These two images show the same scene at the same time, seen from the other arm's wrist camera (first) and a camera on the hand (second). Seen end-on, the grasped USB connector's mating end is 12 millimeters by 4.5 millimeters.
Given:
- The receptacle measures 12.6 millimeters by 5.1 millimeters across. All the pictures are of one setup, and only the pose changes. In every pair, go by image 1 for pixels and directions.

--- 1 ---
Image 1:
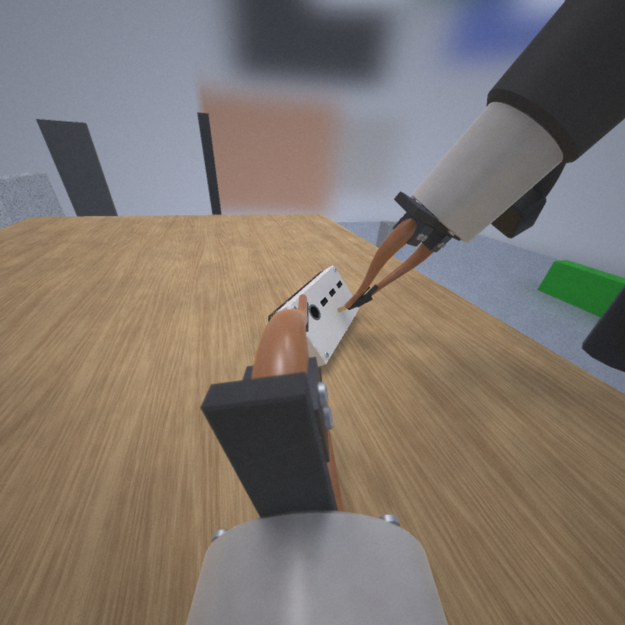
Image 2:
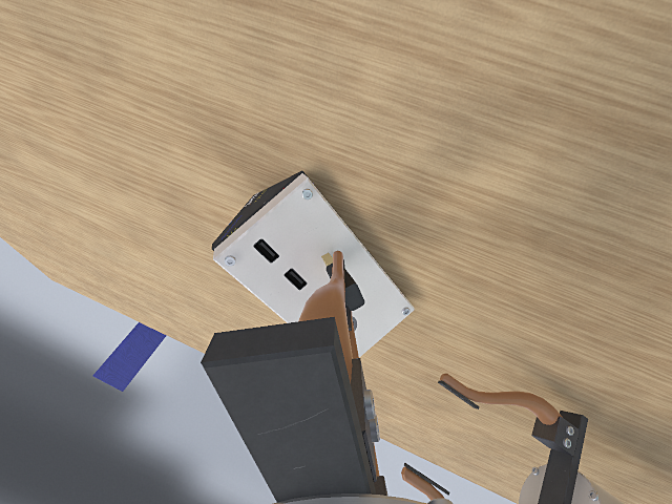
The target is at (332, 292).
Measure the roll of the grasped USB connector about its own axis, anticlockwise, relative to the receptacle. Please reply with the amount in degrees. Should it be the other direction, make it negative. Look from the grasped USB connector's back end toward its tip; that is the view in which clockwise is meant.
-14

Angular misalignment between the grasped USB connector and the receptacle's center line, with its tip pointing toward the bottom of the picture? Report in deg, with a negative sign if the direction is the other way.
-1

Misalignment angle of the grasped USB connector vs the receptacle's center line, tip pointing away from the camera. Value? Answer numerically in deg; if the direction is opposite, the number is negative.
5

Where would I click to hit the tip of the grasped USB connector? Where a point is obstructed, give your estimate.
(340, 309)

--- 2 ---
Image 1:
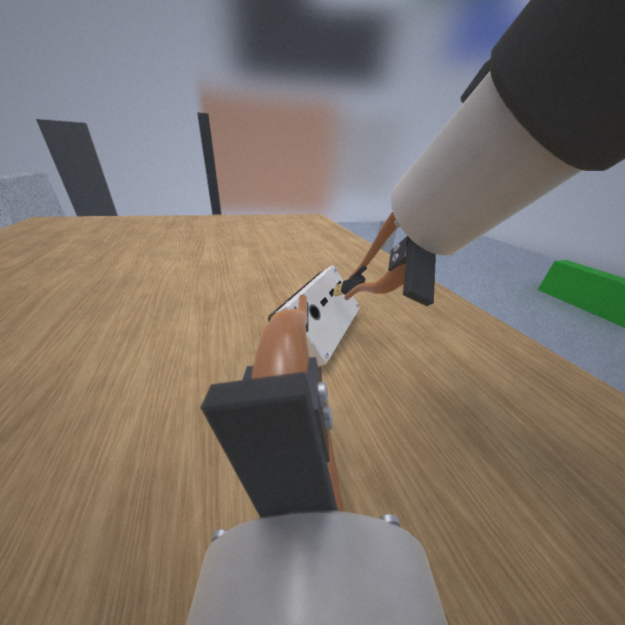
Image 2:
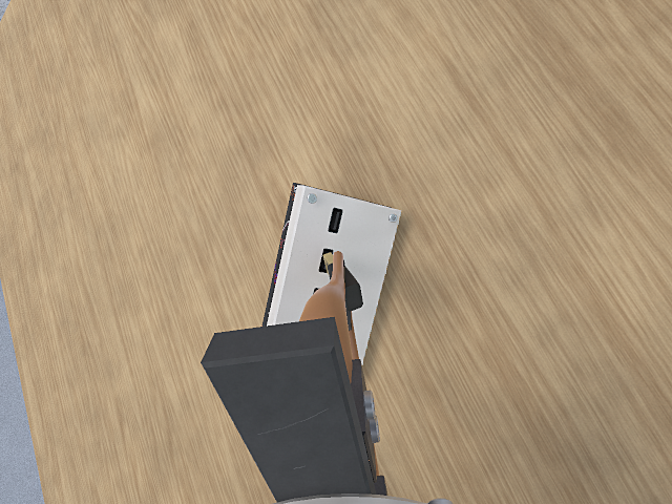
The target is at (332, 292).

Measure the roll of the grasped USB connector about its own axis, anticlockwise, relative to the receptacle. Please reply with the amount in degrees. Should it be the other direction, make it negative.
29

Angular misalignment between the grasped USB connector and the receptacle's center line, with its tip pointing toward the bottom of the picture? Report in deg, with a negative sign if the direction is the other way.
-6

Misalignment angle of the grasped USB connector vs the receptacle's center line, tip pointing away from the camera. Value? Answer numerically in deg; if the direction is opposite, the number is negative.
12

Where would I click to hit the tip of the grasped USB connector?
(335, 291)
